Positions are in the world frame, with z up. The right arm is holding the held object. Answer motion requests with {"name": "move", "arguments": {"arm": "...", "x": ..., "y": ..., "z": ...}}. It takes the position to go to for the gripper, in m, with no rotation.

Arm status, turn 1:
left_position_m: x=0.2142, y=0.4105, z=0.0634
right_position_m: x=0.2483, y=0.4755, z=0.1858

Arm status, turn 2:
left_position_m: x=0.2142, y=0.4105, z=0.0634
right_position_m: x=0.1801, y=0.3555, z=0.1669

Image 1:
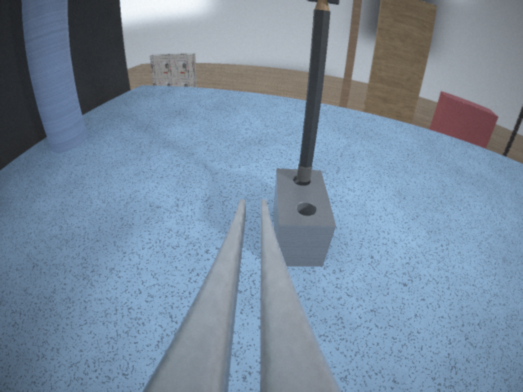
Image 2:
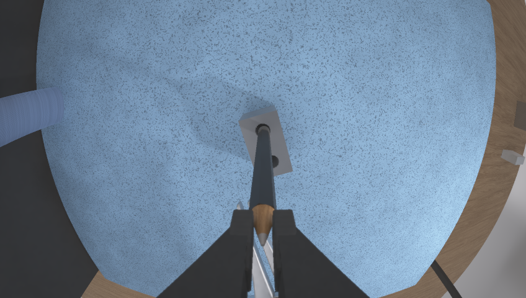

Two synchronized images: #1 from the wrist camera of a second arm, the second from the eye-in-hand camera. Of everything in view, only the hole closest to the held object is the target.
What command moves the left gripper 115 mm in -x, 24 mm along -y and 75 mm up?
{"name": "move", "arguments": {"arm": "left", "x": 0.0992, "y": 0.3865, "z": 0.1384}}
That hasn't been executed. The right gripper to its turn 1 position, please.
{"name": "move", "arguments": {"arm": "right", "x": 0.2483, "y": 0.4755, "z": 0.1858}}
